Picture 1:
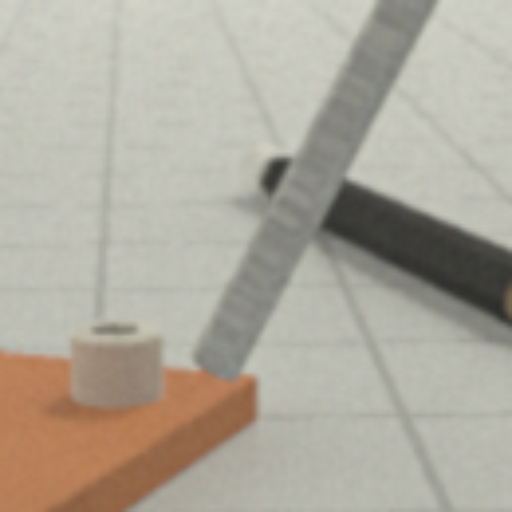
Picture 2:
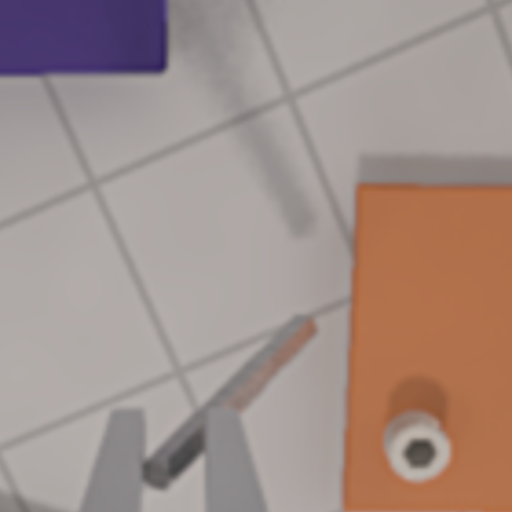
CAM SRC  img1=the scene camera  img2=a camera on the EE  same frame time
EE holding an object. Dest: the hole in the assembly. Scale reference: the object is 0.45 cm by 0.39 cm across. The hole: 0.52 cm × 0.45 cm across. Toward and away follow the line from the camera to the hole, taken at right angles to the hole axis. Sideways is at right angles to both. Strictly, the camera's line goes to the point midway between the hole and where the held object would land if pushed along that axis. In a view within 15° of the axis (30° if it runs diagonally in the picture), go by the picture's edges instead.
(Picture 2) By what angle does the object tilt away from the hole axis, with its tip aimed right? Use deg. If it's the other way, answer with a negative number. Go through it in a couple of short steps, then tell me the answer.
Tip at (304, 326)
30 mm back along its center line: (217, 413)
If it were straight, that would be at (324, 384)
The difference has a component of 111.0 px left
At about 8.16 px/mm, that's 111.0 / 8.16 = 13.6 mm
Its rear end leans asin(13.6 / 30) = 27° that way, so its tip points right
So: 27
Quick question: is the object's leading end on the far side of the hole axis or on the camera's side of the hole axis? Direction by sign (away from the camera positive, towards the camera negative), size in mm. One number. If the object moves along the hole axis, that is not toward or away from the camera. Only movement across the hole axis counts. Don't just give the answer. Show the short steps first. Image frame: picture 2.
Picture 2: tip at (304, 326), hole at (419, 452)
Picture 1: tip at (212, 370), hole at (116, 329)
Let g be the gap along the axis, d the offset away from picture 2's camera, and s the offset to the right in picture 2
s ≈ -7.9 mm
In picture 2 it looks -22.9 mm out along the axis: 0.35 g + 0.94 d + 0.05 s = -22.9
In picture 1 it looks -3.5 mm out along the axis: 0.97 g + 0.23 d = -3.5
Solving: g = 2.3 mm, d = -24.8 mm
So: -24.8
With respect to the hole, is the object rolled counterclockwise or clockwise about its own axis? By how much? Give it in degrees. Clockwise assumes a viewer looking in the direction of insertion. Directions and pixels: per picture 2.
Unclear from this view: probably between 18° clockwise and 12° counterclockwise. A closer look or another angle would help.
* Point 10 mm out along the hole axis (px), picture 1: (114, 225)
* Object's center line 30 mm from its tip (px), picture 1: (386, 39)
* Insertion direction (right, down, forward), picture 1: [0.03, 0.95, 0.31]
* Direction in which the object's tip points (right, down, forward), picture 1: [-0.42, 0.84, 0.33]
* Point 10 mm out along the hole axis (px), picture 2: (431, 475)
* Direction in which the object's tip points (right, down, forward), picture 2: [0.43, -0.40, 0.81]
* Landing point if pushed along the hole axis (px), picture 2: (303, 323)
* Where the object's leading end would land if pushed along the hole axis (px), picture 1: (212, 396)
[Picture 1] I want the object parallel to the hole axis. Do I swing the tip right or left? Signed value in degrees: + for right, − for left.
27
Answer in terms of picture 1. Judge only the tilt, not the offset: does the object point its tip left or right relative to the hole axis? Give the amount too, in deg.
Left, 27°
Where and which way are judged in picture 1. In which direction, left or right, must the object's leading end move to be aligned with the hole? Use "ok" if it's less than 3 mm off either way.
Left
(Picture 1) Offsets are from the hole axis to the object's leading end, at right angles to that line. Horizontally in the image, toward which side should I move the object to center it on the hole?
The left.
